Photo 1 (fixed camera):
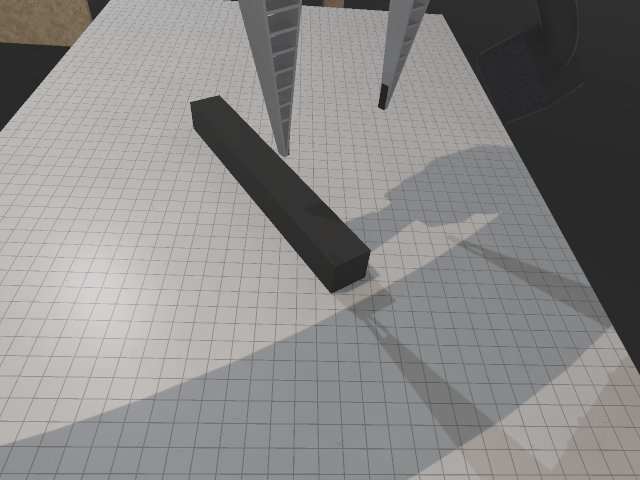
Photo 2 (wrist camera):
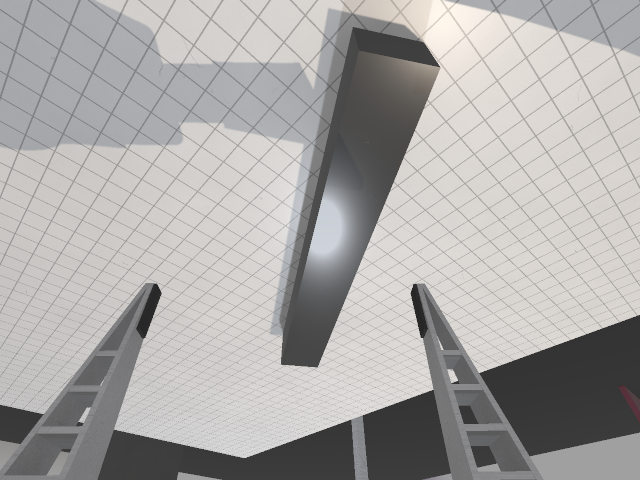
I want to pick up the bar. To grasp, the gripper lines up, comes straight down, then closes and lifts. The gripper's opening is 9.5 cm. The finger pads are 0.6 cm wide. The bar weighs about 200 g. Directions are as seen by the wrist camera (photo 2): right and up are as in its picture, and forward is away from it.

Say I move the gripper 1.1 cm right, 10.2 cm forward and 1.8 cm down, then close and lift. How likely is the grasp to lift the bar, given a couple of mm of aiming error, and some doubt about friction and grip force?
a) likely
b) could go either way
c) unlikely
a
